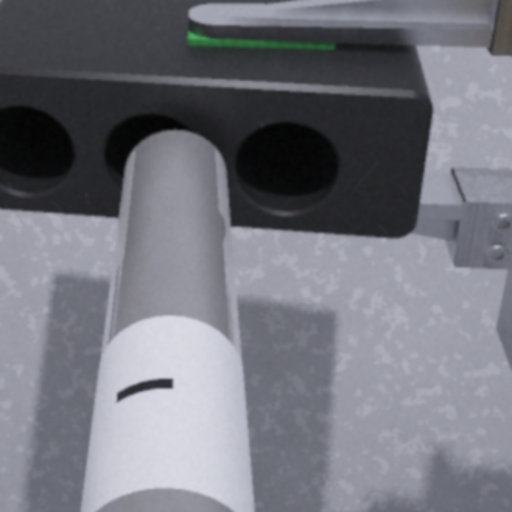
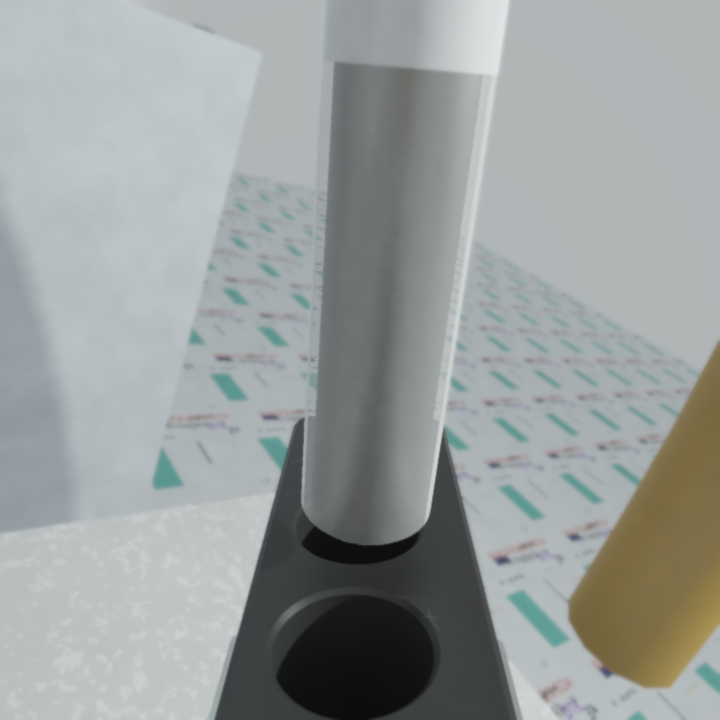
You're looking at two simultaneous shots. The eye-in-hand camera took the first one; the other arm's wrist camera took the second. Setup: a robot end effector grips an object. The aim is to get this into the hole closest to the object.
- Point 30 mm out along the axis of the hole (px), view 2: (358, 344)
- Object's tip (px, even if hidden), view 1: (175, 174)
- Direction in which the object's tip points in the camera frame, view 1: [0.04, -0.38, 0.92]
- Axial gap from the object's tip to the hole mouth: 6 mm
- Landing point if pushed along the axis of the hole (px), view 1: (179, 157)
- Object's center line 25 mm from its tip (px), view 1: (174, 242)
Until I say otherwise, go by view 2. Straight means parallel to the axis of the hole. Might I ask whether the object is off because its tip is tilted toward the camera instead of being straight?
No
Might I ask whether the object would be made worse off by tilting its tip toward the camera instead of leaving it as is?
No
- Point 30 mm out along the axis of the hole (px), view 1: (130, 249)
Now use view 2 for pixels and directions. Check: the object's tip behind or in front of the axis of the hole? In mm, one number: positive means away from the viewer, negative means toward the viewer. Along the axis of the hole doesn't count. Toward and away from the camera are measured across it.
-5
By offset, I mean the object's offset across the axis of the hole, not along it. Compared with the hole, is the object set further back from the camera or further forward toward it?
Further forward
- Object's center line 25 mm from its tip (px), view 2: (380, 353)
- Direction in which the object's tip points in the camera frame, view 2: [-0.08, 0.90, 0.42]
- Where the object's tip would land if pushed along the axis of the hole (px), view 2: (365, 541)
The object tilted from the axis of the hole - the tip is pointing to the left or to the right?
Left
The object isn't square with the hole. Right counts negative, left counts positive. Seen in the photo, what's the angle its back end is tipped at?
-4°
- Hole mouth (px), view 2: (357, 522)
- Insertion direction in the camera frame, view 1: [0.13, -0.44, 0.89]
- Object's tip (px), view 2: (365, 505)
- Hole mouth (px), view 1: (153, 161)
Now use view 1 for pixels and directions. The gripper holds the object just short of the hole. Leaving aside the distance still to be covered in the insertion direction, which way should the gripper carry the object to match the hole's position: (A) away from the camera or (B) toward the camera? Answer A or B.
A
